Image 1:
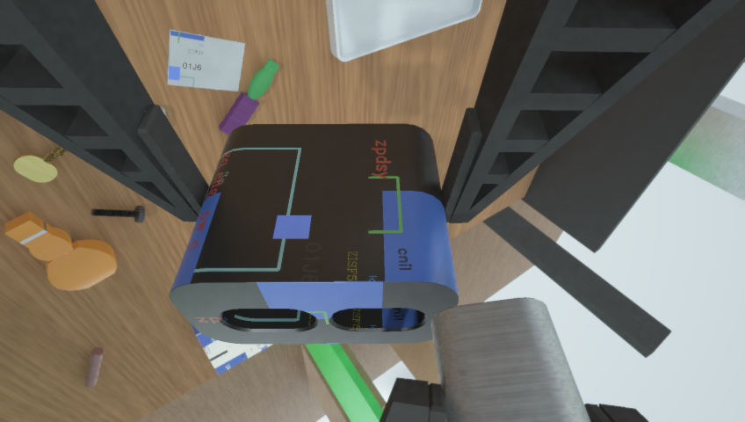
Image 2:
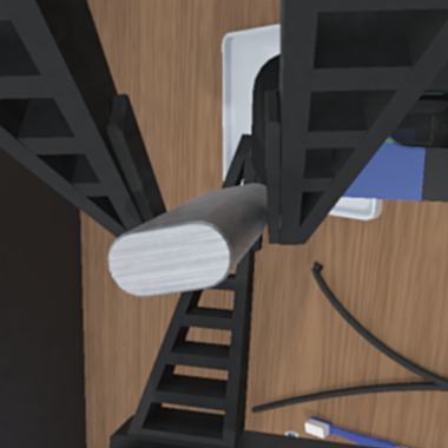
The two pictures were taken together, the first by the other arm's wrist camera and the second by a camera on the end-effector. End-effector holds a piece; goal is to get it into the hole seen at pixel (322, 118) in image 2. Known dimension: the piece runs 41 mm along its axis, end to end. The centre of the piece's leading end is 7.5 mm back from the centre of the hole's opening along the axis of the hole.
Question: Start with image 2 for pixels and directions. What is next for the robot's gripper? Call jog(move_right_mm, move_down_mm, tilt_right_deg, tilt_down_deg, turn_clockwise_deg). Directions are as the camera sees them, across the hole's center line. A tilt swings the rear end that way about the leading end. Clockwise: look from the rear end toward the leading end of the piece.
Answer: jog(17.8, -19.4, 1, -3, 13)

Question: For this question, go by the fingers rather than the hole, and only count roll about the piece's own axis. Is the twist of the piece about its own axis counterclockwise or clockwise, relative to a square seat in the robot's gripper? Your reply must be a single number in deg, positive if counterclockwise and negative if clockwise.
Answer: +10.0

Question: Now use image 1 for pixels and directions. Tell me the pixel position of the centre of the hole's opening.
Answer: (378, 320)

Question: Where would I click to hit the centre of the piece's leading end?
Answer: (487, 314)

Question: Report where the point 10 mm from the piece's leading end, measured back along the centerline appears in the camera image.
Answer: (503, 379)

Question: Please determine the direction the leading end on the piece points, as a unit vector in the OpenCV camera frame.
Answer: [-0.03, -0.74, 0.68]

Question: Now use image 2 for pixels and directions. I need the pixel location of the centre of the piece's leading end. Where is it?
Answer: (236, 208)

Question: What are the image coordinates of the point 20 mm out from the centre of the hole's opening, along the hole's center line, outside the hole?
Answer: (318, 110)

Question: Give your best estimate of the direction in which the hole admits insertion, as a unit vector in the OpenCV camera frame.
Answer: [0.15, -0.15, 0.98]

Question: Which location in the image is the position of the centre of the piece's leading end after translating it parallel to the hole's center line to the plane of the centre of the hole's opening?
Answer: (243, 204)

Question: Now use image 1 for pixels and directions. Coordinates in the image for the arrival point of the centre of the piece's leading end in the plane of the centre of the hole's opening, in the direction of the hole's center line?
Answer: (478, 273)

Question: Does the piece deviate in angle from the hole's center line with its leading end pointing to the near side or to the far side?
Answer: far side

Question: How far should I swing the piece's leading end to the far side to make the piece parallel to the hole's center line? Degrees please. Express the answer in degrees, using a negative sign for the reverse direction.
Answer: -3.2
